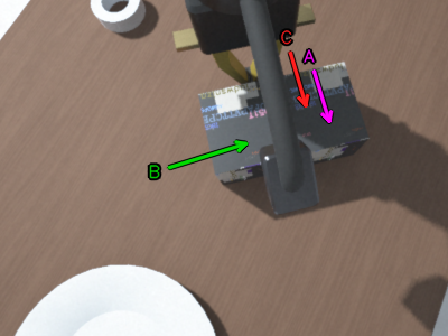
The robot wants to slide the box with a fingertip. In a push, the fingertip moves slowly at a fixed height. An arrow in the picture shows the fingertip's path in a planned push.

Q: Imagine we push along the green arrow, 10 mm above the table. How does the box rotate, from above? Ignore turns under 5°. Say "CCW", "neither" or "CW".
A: neither
